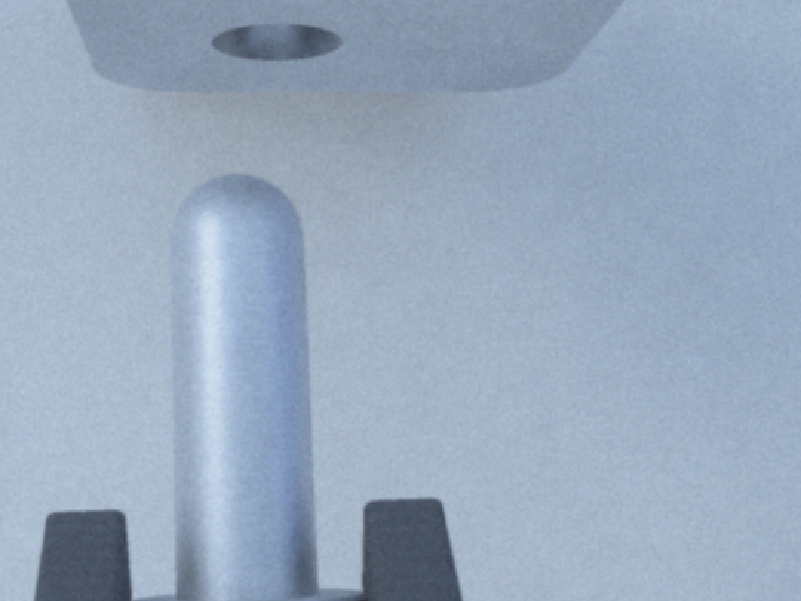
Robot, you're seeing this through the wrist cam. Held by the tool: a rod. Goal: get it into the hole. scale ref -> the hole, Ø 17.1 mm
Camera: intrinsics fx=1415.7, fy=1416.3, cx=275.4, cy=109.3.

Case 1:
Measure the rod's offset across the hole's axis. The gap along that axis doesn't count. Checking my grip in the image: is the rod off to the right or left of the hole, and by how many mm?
Left, 5.4 mm

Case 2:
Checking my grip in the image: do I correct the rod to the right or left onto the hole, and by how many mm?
Right, 5.4 mm

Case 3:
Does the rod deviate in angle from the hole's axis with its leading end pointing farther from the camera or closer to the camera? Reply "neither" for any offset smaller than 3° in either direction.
neither

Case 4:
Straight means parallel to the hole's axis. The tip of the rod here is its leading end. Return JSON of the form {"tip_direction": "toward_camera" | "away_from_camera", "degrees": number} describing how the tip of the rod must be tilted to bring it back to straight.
{"tip_direction": "toward_camera", "degrees": 2}

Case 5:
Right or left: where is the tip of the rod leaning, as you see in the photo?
left
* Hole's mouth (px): (276, 43)
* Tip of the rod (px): (235, 176)
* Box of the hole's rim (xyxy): [211, 23, 342, 60]
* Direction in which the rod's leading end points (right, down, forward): [-0.04, -0.96, 0.27]
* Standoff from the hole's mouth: 17.6 mm
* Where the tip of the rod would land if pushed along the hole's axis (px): (235, 43)
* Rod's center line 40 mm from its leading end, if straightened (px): (234, 503)
